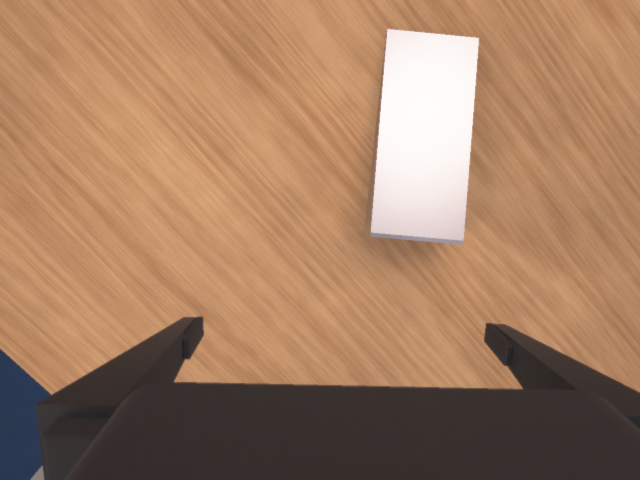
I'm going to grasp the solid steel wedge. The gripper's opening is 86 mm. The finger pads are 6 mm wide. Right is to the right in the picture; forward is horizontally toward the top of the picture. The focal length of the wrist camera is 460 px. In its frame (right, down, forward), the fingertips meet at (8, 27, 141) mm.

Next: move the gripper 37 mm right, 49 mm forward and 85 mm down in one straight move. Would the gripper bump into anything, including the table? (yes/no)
no

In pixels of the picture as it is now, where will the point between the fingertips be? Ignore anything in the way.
(413, 156)

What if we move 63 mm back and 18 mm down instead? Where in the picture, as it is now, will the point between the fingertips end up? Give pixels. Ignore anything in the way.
(339, 467)

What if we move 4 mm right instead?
(356, 328)

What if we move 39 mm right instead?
(470, 327)

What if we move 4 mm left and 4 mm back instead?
(332, 339)

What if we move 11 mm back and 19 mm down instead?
(341, 337)

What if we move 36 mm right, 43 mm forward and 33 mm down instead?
(442, 178)

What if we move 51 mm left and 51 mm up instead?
(102, 433)

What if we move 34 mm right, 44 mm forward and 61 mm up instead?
(590, 224)
